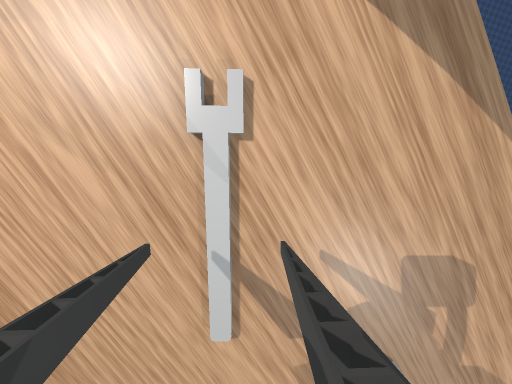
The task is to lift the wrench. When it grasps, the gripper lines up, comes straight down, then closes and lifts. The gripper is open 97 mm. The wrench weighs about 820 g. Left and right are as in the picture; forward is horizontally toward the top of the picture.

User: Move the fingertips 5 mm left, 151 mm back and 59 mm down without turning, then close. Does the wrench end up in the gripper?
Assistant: No

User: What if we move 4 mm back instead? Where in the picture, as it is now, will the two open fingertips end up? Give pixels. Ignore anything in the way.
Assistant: [150, 254] and [280, 251]

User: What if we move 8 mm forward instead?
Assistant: [149, 239] and [280, 236]

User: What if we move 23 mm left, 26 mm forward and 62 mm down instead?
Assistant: [152, 197] and [249, 195]

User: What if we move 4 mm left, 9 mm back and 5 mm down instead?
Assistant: [148, 256] and [273, 254]

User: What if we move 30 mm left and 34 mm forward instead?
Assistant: [103, 204] and [240, 202]

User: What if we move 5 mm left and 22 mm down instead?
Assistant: [155, 237] and [270, 235]
